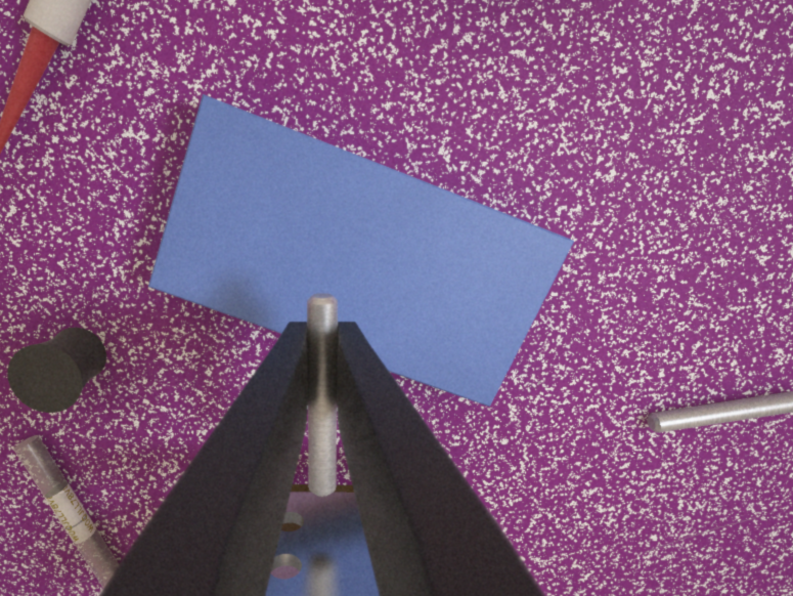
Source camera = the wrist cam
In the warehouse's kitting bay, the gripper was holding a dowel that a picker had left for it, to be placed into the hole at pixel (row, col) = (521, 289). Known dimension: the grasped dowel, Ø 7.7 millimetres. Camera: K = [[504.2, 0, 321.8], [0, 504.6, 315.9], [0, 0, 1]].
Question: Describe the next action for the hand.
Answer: Move the dowel 9.5 mm to the left and 2.1 mm further from the camera. Then guide it straight in.

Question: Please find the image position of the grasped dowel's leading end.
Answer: x=322, y=490

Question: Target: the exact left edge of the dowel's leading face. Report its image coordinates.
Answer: x=313, y=490

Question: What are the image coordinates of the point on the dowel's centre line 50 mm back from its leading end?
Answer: x=322, y=322

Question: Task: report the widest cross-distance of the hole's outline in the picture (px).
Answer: 30 px

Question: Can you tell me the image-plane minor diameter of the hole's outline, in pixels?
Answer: 20 px

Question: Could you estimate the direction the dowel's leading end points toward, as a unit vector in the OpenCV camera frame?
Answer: [0.00, 0.96, 0.29]

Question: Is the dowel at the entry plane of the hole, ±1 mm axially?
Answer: no

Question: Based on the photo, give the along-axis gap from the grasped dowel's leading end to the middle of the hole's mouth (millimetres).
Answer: 11.8 mm

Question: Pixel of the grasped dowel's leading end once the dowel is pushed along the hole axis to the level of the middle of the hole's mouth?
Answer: x=321, y=526

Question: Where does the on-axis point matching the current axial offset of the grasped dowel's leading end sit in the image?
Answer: x=289, y=486

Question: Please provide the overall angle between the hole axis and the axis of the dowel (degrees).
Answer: 1 deg
